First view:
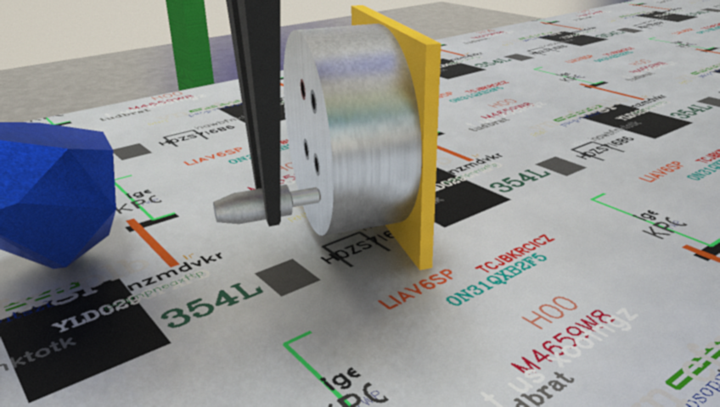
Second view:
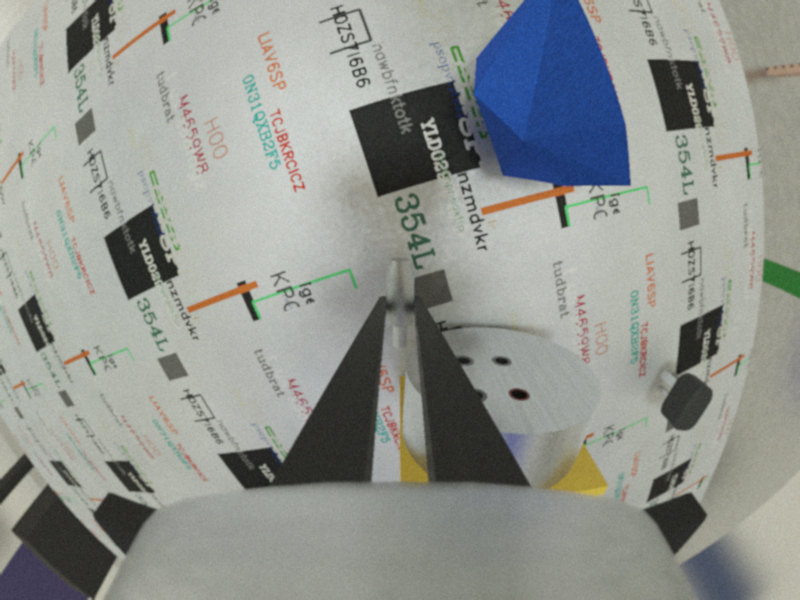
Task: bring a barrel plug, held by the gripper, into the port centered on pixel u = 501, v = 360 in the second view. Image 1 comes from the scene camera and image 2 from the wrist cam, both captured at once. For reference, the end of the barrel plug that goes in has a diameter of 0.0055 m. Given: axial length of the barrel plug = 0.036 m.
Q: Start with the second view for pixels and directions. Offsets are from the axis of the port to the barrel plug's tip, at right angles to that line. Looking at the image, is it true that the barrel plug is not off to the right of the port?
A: Yes
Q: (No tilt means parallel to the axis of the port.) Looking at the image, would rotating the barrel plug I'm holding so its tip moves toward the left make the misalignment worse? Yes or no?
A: No
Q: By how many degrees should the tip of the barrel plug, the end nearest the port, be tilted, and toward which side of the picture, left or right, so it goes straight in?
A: 2° to the left
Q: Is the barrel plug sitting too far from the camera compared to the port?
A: No
